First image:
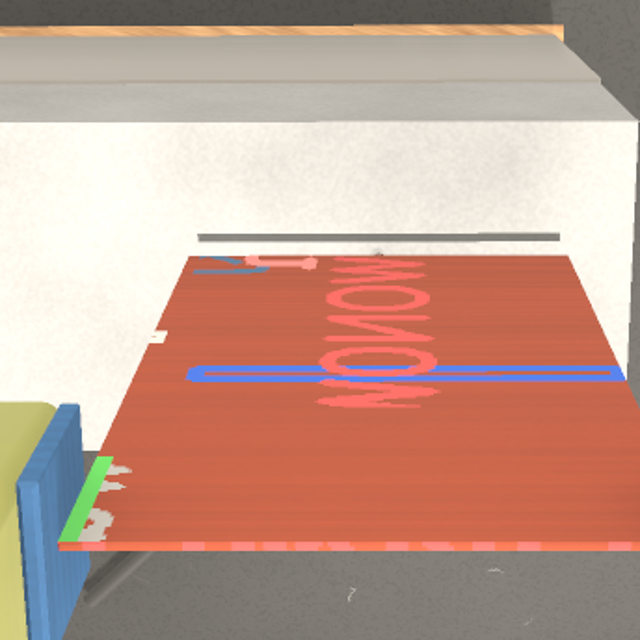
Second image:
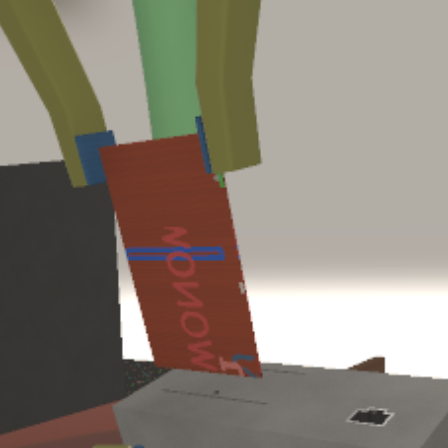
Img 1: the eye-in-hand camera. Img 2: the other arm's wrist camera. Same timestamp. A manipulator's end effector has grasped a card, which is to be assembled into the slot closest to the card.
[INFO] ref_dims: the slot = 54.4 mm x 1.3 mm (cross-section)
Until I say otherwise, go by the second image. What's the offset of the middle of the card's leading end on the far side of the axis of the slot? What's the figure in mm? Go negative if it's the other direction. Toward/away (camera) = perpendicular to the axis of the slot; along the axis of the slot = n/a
0.0

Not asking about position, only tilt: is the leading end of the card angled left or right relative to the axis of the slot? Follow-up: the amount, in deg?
Left, 1 deg

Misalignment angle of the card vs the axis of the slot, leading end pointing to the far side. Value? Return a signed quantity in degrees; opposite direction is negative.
0
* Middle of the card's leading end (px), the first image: (378,257)
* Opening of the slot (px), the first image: (378,237)
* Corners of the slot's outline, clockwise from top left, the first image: (204,233), (553,233), (553,241), (204,242)
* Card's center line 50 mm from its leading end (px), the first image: (378,388)
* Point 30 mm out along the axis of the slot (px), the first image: (379,297)
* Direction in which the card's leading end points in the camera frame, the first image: [0.01, -0.27, 0.96]
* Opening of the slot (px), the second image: (211,396)
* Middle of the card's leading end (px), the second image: (206,371)
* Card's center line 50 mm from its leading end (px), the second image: (177,244)
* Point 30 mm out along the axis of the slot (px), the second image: (194,325)
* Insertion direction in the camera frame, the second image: [0.15, 0.91, 0.39]
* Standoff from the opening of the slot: 10.7 mm
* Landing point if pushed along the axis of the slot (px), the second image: (211,396)
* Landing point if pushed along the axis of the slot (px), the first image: (378,238)
